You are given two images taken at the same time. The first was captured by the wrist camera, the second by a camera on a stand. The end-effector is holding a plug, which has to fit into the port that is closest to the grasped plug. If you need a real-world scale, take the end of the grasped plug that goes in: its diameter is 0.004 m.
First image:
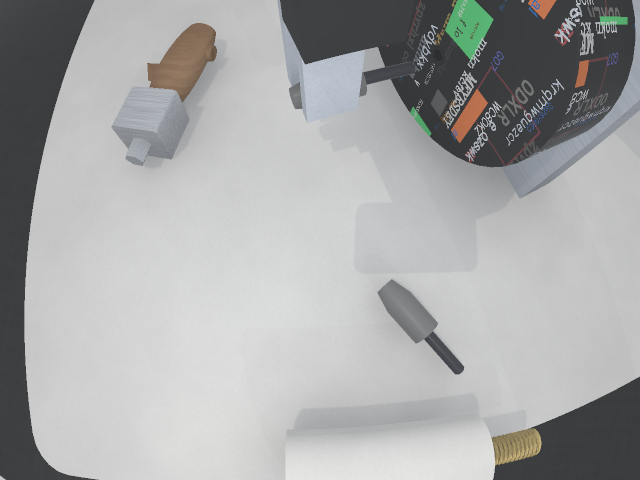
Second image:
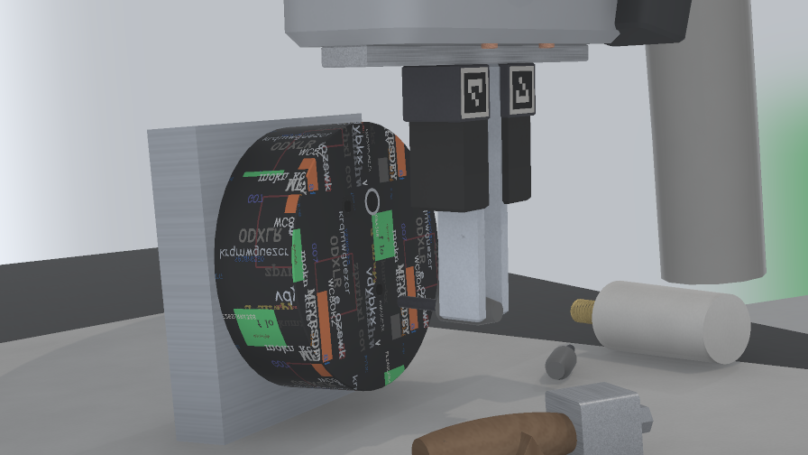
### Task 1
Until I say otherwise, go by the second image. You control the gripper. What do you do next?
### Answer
Swing the plug's tail end 5° up in the image and 4° farther from the camera, pivoting on its tip. Shift the plug 3.8 mm up in the image. Then guide it straight in.
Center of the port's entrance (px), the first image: [437, 55]
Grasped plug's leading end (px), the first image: [413, 67]
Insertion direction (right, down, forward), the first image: [0.91, -0.39, 0.16]
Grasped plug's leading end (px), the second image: [399, 301]
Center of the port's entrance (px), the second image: [379, 289]
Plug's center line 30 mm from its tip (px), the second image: [474, 309]
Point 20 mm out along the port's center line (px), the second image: [430, 289]
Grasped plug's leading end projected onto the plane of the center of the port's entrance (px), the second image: [379, 300]
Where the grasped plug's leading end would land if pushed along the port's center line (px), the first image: [433, 62]

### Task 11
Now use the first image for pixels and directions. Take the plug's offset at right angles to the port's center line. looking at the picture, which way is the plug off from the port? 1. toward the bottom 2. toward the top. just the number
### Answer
1

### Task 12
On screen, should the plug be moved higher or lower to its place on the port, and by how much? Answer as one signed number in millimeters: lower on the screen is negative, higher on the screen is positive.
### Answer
+2.0 mm
